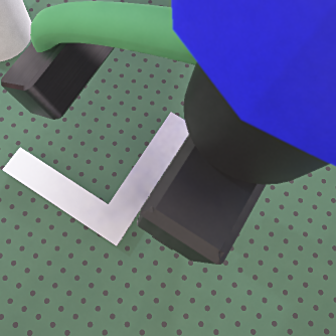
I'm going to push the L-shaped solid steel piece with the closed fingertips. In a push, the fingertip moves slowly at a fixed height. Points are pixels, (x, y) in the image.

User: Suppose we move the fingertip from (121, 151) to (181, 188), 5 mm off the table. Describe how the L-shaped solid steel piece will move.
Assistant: It slides, and turns clockwise by about 25° (seen from above).
